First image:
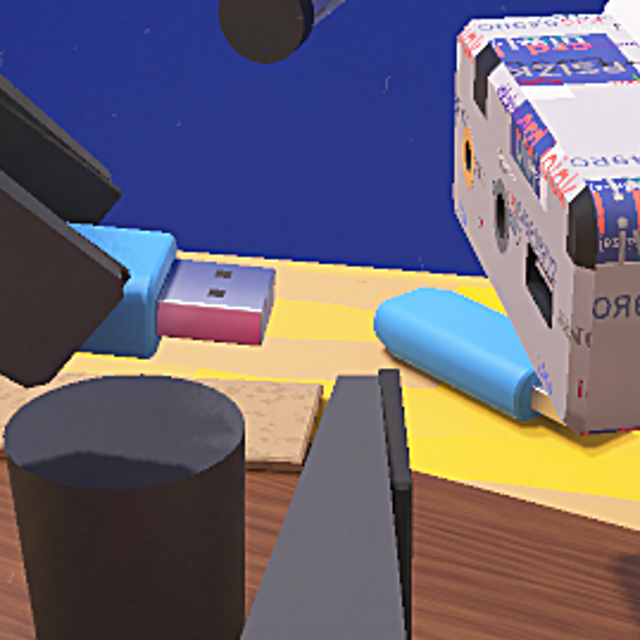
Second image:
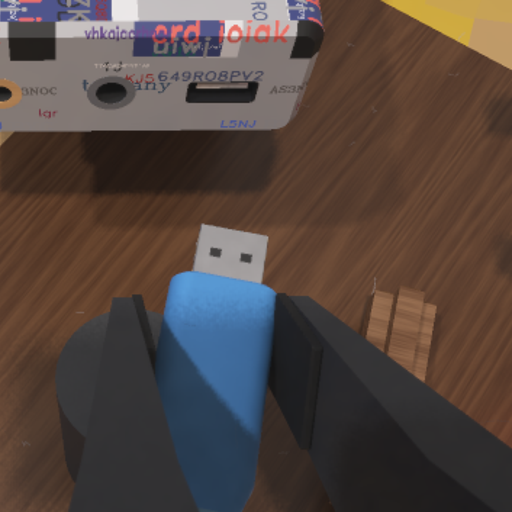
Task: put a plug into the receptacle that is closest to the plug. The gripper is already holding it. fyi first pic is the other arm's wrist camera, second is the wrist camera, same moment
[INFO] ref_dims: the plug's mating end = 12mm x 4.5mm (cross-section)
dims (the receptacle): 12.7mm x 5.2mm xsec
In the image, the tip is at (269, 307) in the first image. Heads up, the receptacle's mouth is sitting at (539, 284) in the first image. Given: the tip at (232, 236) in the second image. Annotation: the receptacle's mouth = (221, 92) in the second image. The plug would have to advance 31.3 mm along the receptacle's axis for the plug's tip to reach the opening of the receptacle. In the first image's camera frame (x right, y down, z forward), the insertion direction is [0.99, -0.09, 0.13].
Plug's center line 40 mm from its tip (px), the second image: (199, 439)
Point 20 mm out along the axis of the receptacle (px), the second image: (230, 181)
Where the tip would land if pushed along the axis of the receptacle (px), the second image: (219, 94)
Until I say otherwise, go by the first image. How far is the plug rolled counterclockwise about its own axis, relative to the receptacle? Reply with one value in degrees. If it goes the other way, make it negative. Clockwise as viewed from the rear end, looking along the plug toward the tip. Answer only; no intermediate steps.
0
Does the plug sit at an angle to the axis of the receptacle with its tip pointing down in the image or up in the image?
Down
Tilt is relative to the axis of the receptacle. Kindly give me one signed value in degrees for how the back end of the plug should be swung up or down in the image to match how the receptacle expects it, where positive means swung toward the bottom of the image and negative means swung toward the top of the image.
+10°
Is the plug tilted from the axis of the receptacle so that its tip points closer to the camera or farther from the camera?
Closer
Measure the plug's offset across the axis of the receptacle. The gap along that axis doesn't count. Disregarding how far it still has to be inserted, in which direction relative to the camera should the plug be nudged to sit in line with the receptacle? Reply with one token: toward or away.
toward
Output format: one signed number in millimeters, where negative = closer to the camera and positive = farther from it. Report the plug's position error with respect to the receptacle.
0.6
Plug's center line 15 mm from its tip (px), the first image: (138, 293)
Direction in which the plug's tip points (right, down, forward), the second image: [0.21, -0.87, 0.44]
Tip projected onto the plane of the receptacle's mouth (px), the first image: (538, 288)
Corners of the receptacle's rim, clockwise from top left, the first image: (528, 242), (553, 286), (551, 328), (526, 282)
